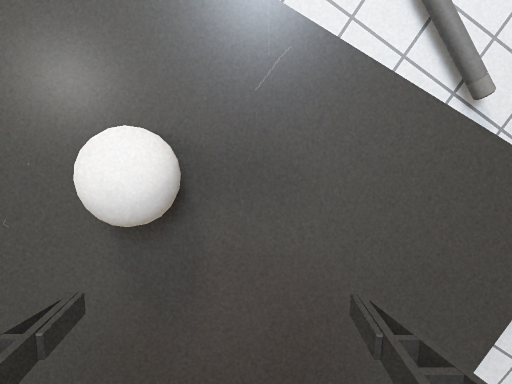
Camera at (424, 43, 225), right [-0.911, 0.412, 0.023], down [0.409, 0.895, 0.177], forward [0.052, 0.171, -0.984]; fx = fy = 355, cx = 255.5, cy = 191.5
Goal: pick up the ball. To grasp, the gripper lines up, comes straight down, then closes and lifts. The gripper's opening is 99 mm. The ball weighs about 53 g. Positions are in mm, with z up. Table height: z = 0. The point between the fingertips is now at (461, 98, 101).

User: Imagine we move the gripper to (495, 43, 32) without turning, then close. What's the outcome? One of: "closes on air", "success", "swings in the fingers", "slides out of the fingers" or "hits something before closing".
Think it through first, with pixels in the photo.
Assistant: Open fingertips: (37, 179) and (220, 182)
Their height above the table: 32 mm
Way in: clear.
The fingers overlap it by 24 mm from their tips.
Width at the pads: 53 mm
Once gripped, the pads press on it about 10° from head-on.
Weight: about 53 g
Center of mass: (129, 176), 2 mm horizontally from the middle of where it's gripped
The pads can hold that.
Answer: success
